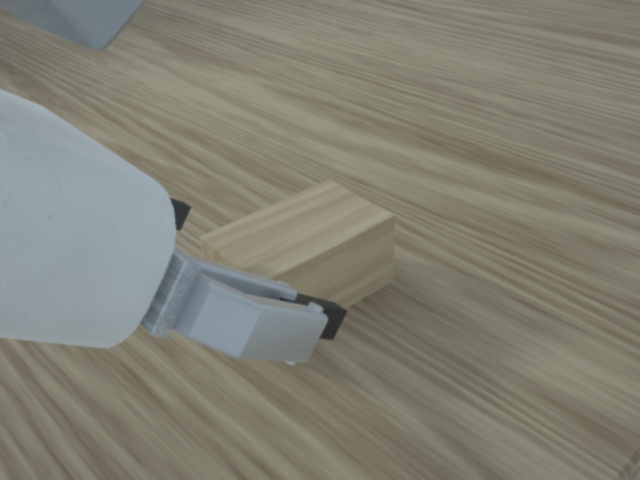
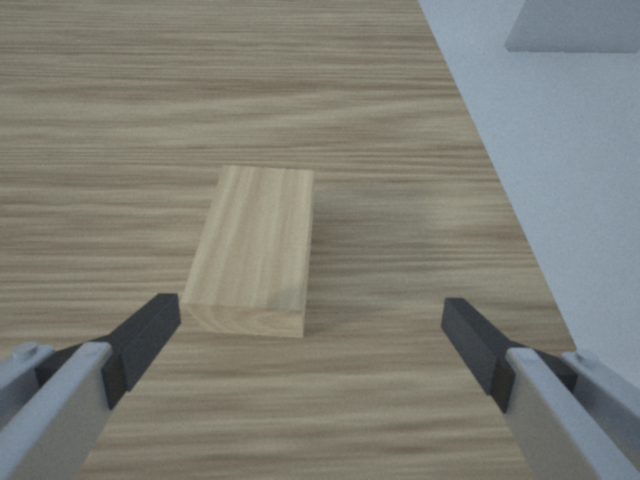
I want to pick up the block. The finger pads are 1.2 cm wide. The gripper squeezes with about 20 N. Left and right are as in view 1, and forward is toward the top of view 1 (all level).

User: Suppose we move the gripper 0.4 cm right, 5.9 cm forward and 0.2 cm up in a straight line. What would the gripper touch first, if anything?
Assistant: Nothing
